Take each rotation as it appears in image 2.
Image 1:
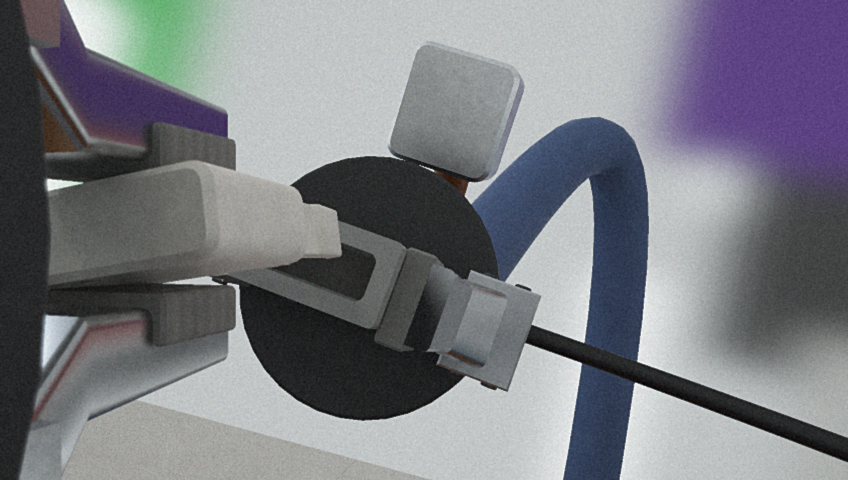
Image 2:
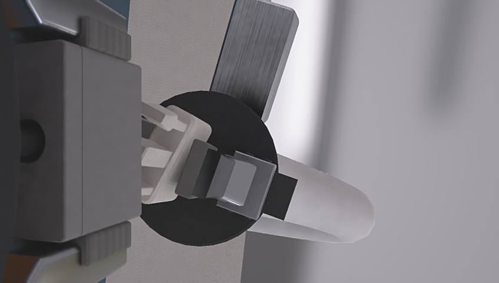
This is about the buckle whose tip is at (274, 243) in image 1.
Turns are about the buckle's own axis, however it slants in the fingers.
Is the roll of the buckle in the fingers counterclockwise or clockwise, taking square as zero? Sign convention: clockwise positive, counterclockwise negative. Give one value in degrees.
+9

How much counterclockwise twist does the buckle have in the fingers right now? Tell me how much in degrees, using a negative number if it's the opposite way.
-9

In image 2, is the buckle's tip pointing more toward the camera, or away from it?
Toward
